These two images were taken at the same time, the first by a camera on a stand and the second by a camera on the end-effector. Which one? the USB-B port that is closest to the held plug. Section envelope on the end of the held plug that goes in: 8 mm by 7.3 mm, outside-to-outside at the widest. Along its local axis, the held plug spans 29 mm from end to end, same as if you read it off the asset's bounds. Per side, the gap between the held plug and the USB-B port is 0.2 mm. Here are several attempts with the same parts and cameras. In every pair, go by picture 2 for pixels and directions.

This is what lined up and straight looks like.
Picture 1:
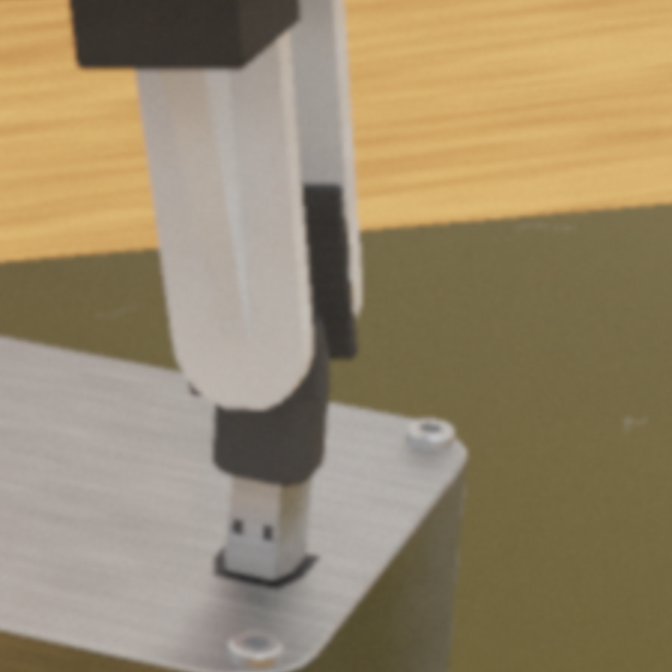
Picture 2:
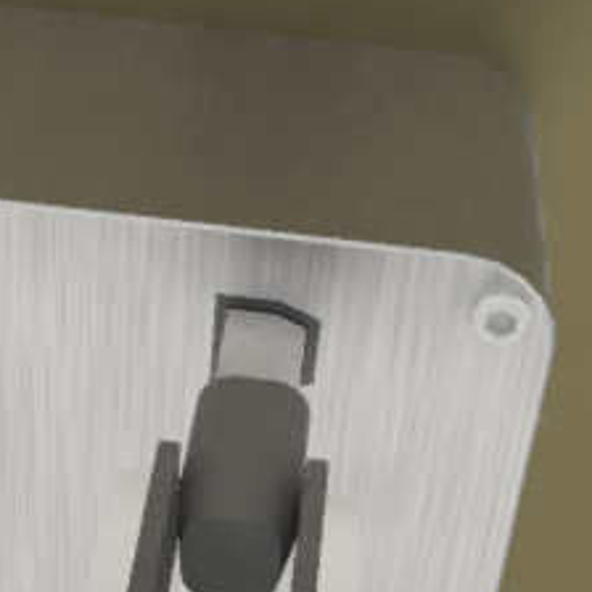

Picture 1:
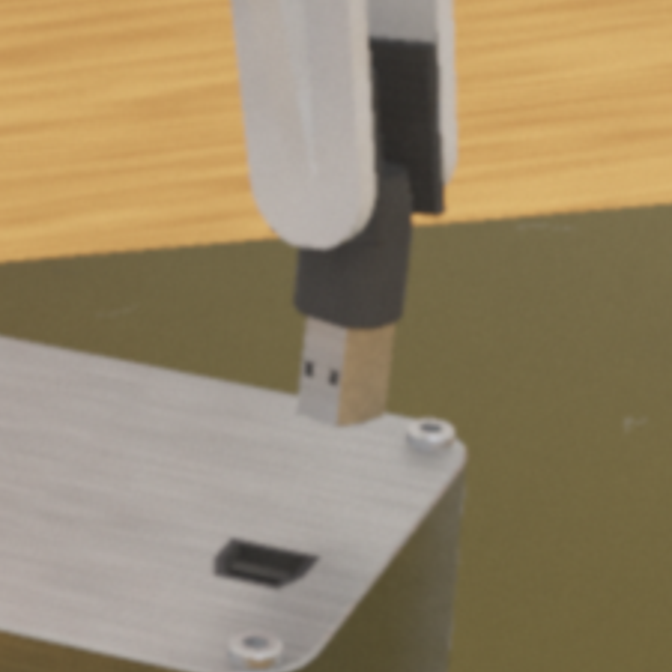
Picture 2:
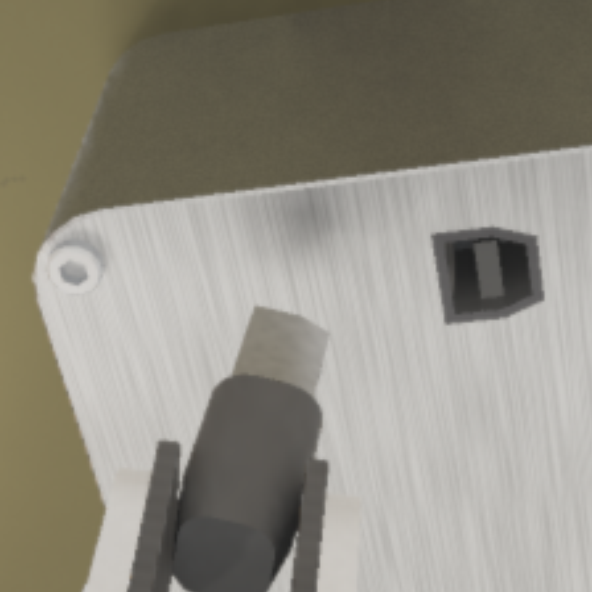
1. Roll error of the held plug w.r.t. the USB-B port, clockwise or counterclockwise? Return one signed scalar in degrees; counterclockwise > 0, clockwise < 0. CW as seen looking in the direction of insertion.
-20

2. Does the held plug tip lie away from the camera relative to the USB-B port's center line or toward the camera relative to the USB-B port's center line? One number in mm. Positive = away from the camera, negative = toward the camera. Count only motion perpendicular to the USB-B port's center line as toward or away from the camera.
2.0

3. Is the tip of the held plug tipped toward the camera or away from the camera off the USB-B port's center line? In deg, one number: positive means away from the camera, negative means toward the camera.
-1

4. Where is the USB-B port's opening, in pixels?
[489, 274]

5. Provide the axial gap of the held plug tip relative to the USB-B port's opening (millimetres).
10.9

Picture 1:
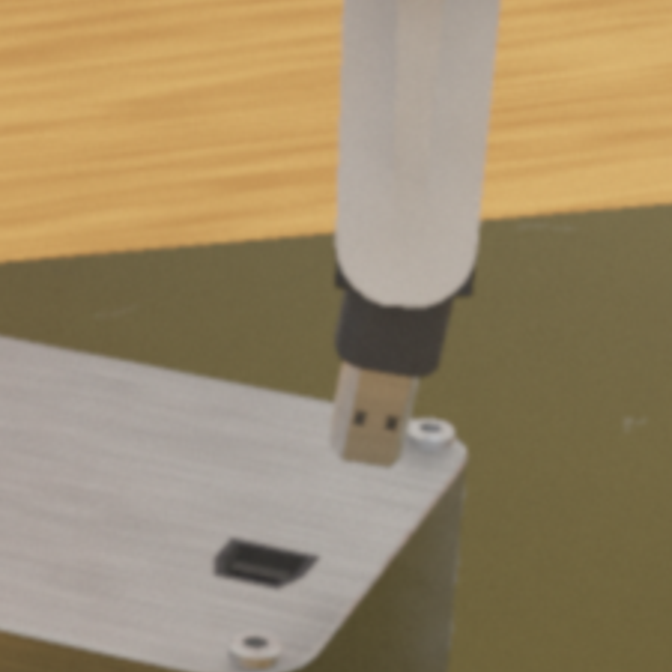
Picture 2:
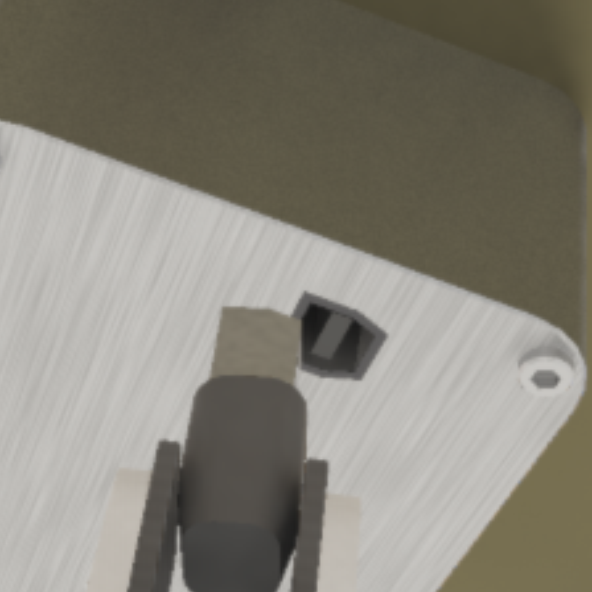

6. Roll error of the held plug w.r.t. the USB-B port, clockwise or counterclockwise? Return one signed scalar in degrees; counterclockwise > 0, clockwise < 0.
20

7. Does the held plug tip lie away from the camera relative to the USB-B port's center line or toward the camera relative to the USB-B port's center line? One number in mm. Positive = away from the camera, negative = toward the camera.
-10.0

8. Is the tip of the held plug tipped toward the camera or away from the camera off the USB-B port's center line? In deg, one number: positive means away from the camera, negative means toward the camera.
7

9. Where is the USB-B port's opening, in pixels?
[330, 341]

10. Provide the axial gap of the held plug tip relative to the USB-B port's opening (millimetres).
12.1

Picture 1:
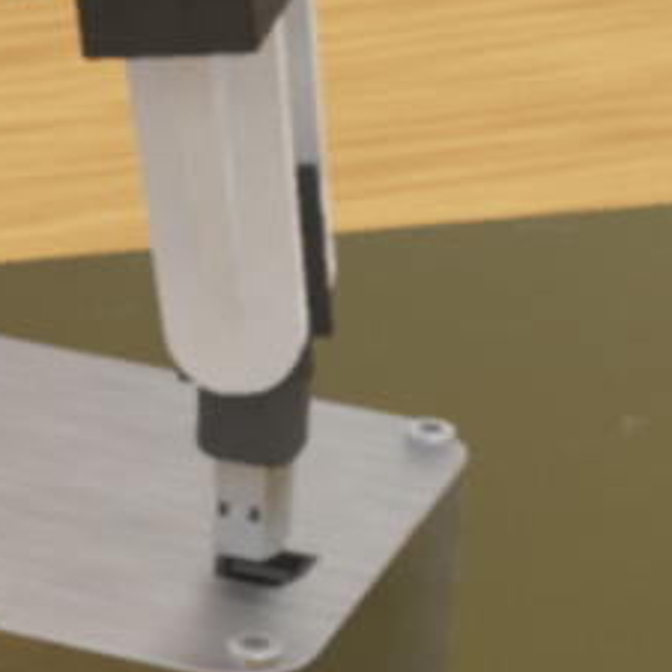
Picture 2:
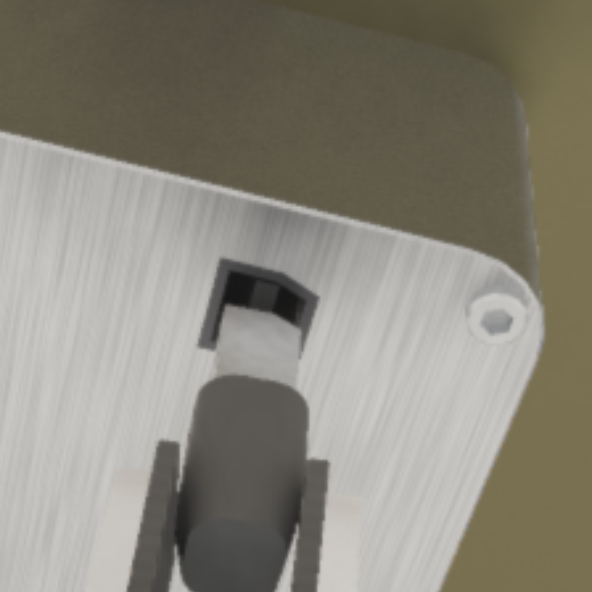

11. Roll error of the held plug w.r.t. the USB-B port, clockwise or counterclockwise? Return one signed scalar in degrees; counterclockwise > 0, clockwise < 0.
2

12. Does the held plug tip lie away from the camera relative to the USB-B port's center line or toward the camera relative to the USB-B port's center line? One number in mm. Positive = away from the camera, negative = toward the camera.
1.7

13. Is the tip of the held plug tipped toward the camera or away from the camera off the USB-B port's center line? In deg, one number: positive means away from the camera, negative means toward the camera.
0

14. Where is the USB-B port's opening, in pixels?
[259, 315]

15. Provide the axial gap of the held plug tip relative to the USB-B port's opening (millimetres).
2.4
